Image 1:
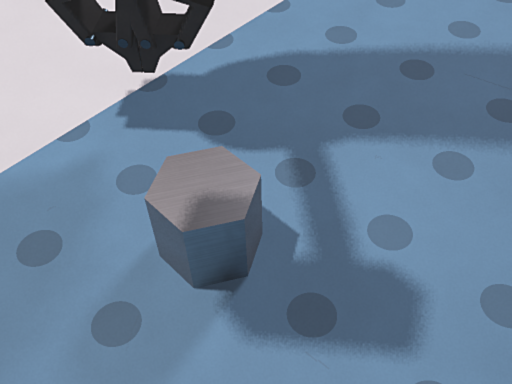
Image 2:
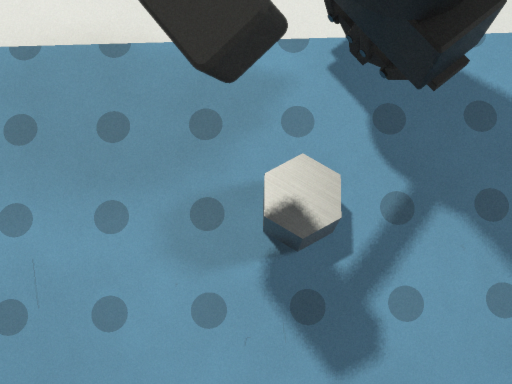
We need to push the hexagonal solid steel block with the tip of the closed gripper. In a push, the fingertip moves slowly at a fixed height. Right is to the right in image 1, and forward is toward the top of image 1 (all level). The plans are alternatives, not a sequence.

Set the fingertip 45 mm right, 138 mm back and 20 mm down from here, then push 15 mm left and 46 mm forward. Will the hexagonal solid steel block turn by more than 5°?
Yes.

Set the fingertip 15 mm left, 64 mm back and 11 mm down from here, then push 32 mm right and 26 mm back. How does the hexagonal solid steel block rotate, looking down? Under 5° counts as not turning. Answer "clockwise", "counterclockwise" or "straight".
counterclockwise

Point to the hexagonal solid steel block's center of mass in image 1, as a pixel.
[207, 217]

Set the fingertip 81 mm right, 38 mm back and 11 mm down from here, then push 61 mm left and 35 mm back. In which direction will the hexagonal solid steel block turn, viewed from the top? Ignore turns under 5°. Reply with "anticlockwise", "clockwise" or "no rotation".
anticlockwise

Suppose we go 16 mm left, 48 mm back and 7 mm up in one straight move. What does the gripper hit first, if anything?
Nothing

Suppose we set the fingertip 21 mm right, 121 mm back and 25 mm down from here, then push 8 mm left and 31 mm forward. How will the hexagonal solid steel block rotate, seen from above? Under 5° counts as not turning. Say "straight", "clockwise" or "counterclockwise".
clockwise
